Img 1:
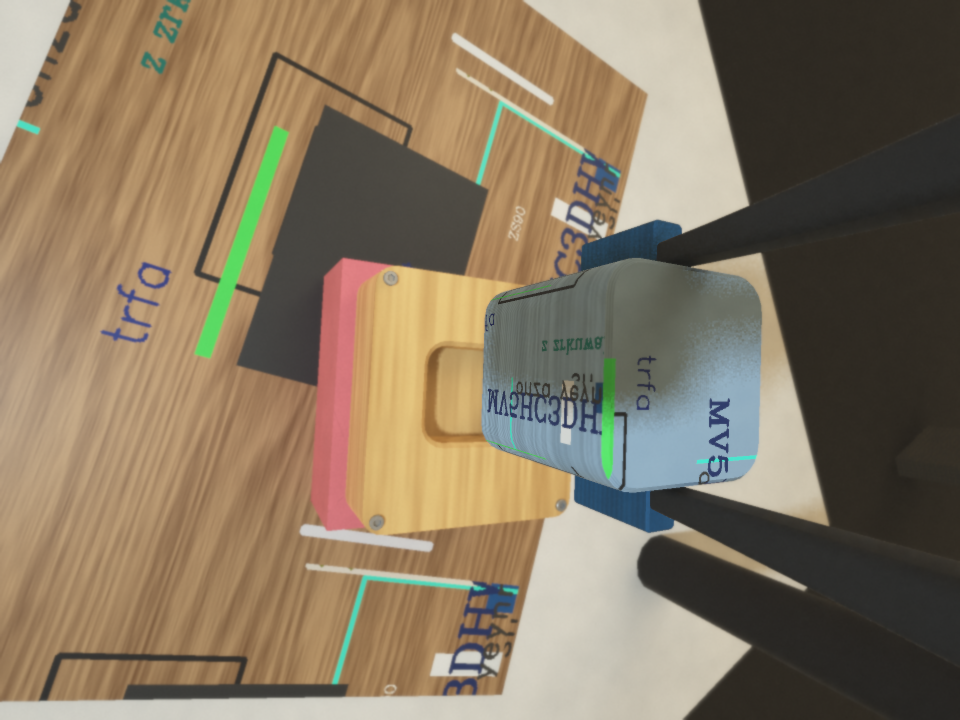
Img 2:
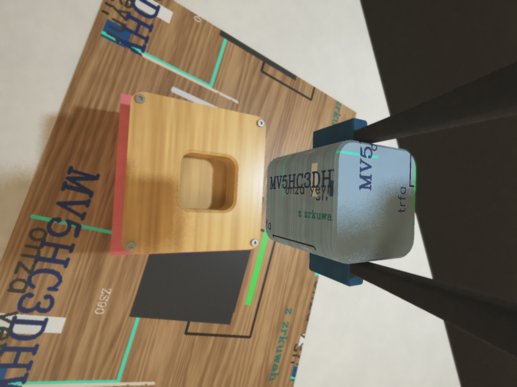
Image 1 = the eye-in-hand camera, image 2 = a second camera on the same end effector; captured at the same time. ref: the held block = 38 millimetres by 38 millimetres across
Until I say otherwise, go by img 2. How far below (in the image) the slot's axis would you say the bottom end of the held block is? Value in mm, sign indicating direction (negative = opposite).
+13

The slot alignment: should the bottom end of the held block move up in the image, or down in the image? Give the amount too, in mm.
13 mm up

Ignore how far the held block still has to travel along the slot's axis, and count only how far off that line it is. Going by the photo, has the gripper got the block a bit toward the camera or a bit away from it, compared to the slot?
A bit away from the camera, 19 mm.
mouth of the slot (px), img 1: [472, 395]
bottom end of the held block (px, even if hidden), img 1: [549, 372]
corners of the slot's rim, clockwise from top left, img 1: [430, 344], [516, 350], [511, 442], [425, 443]
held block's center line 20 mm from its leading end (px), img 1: [601, 373]
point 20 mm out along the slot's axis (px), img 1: [494, 398]
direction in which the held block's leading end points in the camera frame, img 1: [-0.46, 0.00, 0.89]
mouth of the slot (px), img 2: [209, 182]
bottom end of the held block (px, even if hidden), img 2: [301, 200]
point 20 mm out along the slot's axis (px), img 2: [217, 180]
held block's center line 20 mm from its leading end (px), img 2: [329, 201]
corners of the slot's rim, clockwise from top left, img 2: [181, 150], [236, 157], [233, 210], [178, 209]
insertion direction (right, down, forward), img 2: [-0.46, 0.00, 0.89]
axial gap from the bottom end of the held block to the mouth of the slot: 88 mm
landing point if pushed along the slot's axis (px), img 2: [234, 198]
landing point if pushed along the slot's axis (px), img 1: [428, 368]
